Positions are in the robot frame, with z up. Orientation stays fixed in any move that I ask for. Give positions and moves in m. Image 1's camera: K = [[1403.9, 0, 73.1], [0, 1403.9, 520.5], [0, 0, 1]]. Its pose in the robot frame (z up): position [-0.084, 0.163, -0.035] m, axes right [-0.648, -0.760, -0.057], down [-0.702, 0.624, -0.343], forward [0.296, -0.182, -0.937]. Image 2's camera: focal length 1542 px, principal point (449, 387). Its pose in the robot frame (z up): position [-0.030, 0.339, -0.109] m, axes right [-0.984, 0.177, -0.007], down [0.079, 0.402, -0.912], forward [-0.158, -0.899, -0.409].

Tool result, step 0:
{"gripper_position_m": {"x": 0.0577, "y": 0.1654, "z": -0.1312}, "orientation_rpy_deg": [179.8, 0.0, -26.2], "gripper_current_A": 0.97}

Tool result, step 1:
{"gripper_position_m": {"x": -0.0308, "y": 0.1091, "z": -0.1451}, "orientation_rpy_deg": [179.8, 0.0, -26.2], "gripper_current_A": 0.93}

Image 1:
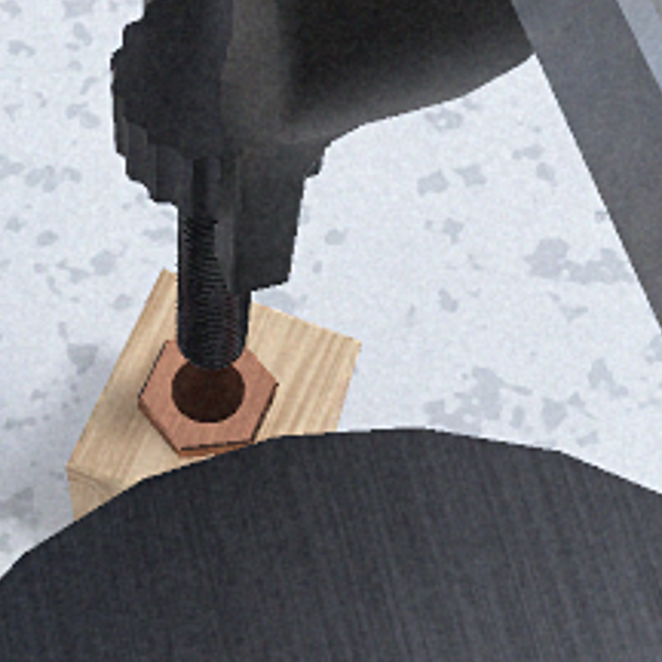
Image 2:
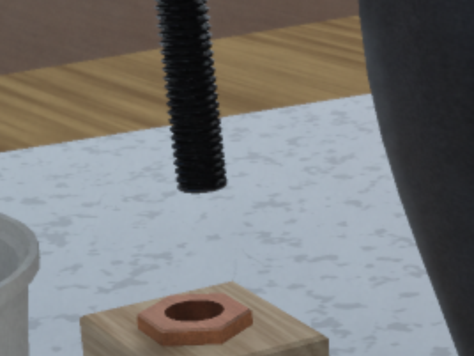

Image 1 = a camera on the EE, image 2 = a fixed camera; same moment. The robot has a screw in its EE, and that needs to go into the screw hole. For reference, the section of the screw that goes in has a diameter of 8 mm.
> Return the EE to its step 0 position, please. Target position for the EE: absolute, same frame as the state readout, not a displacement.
{"x": 0.0577, "y": 0.1654, "z": -0.1312}

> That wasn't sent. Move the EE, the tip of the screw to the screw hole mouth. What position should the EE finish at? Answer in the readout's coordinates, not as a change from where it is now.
{"x": -0.0281, "y": 0.1063, "z": -0.1661}
